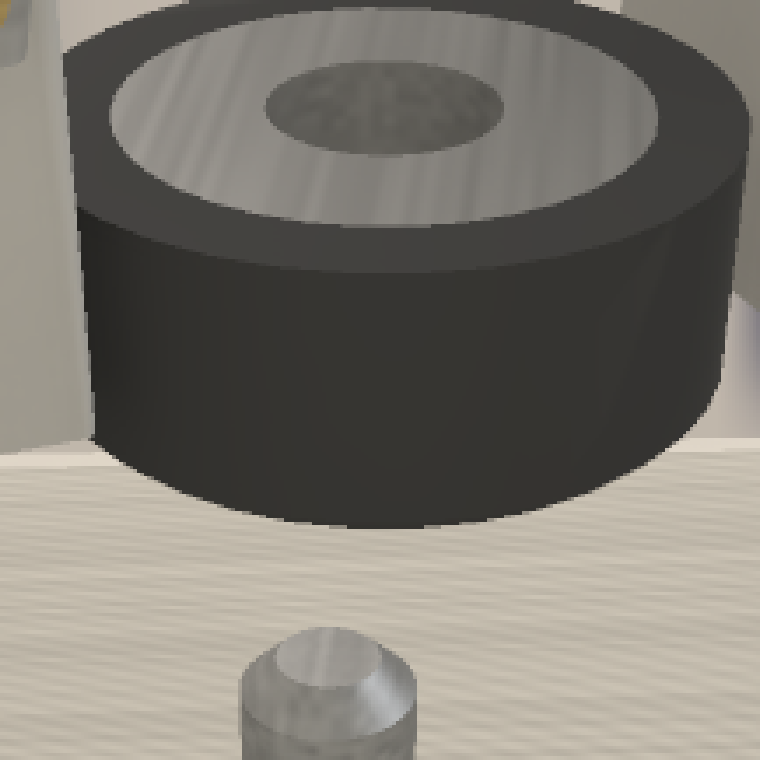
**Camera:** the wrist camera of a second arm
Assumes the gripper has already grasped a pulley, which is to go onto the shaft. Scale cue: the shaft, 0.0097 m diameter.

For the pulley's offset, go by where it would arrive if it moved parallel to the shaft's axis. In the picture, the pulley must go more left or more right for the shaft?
More left
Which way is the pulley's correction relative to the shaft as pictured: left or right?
Left
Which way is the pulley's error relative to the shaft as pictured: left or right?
Right
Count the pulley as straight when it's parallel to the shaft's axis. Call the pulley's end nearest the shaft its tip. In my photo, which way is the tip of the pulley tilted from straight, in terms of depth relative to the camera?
Away from the camera
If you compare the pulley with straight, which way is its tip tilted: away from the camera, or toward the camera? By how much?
Away from the camera, 2.1 degrees
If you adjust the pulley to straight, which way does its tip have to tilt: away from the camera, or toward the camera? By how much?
Toward the camera, 2.1 degrees
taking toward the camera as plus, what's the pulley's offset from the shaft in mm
-3.8 mm
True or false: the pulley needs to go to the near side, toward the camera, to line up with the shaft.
True
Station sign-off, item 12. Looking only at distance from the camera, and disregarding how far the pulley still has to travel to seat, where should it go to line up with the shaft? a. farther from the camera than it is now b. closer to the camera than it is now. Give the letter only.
b
